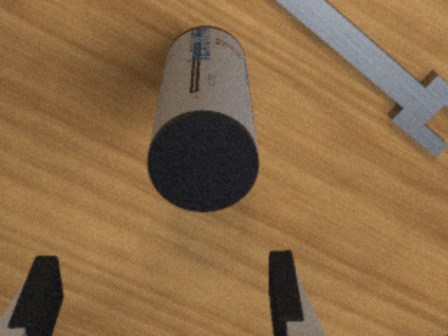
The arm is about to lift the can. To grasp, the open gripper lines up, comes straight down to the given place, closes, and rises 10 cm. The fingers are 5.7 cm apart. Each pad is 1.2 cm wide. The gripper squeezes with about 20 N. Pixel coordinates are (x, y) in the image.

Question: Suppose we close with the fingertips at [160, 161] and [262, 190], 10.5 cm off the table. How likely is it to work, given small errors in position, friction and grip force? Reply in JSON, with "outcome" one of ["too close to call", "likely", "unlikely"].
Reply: {"outcome": "unlikely"}
